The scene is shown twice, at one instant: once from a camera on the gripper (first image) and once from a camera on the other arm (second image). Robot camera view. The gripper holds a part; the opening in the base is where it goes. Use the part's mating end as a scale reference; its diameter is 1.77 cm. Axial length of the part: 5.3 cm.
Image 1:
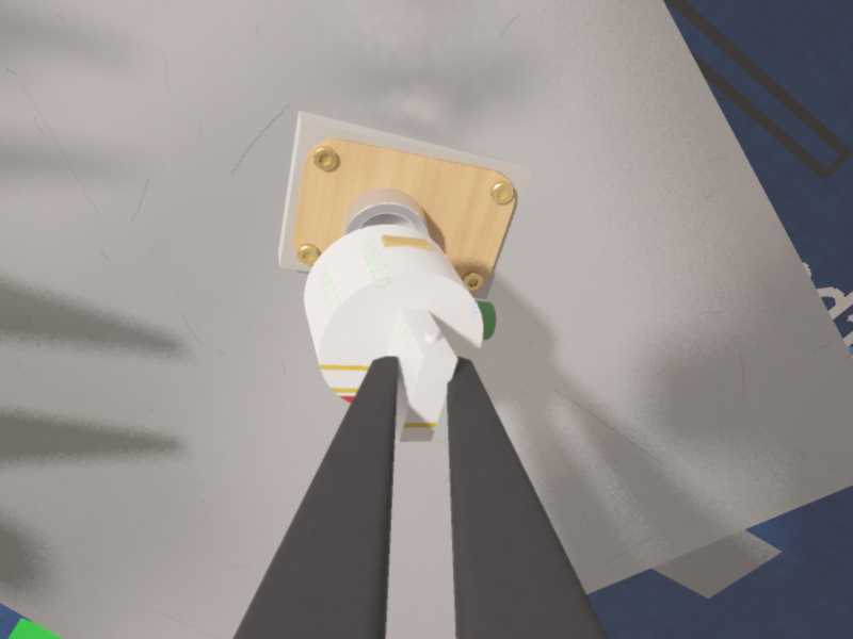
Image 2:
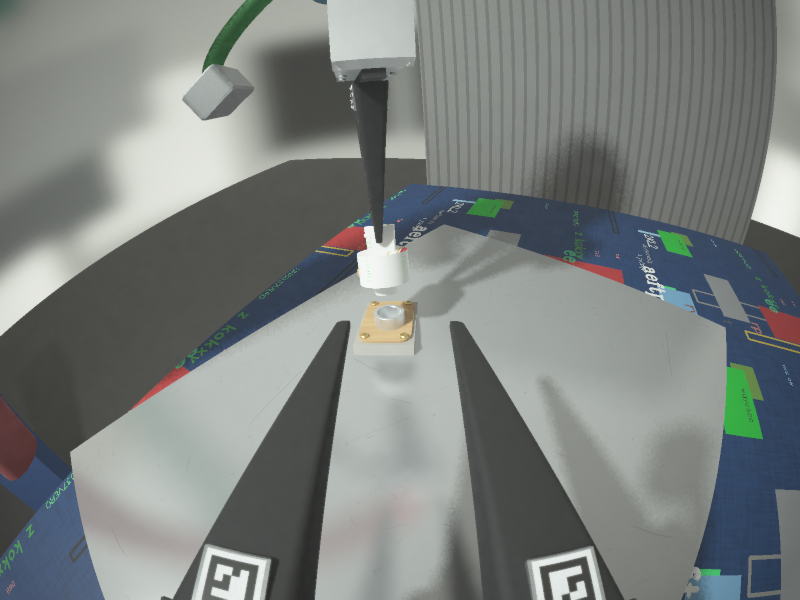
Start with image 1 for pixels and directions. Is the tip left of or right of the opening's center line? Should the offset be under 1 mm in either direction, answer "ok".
left
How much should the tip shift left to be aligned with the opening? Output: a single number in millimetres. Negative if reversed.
-5.1
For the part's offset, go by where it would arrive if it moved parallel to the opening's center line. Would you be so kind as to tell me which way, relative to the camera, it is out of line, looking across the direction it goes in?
Toward the camera
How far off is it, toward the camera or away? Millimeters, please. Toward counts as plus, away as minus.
+1.4 mm
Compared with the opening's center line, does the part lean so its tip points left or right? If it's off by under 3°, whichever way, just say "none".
left
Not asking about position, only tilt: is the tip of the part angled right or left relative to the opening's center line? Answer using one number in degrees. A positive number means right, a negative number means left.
-10
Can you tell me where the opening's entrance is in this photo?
(386, 242)
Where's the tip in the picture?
(371, 274)
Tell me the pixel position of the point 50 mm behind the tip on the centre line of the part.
(423, 392)
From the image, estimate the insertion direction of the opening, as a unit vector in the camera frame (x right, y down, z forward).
[-0.10, -0.56, 0.82]
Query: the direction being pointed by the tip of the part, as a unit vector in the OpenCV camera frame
[-0.28, -0.54, 0.80]
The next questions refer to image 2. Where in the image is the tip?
(386, 292)
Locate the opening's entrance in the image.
(389, 311)
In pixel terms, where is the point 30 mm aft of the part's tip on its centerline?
(382, 255)
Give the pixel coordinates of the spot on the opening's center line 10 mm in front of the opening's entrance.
(388, 300)
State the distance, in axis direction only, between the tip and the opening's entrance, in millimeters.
20.0 mm
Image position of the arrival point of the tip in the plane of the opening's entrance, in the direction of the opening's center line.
(388, 314)
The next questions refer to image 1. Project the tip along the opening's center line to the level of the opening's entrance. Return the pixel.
(369, 240)
